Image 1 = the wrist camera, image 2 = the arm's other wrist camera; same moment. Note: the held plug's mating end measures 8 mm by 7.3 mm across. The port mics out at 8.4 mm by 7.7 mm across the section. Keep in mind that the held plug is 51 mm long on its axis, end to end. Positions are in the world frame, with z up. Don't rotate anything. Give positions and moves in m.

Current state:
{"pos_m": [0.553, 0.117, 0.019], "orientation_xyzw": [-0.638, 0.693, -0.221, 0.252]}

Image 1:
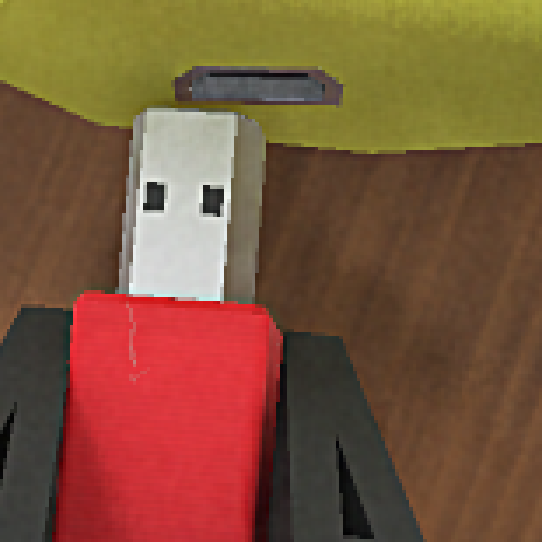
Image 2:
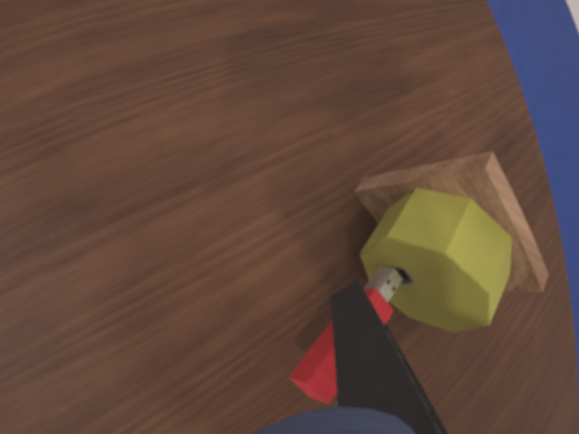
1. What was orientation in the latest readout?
[-0.638, 0.693, -0.221, 0.252]
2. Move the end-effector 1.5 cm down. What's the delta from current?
[0.000, 0.000, -0.015]
